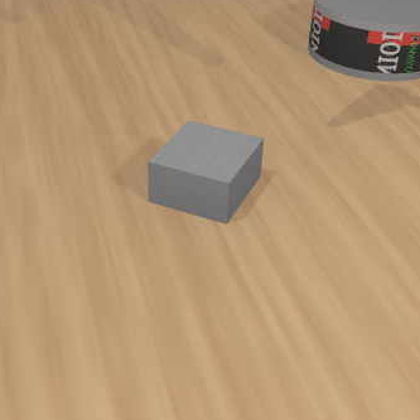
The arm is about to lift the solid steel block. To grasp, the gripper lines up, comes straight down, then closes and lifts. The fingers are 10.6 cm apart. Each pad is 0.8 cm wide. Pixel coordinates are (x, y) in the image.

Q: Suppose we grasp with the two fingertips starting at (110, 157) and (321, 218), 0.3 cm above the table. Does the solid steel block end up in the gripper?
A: Yes.
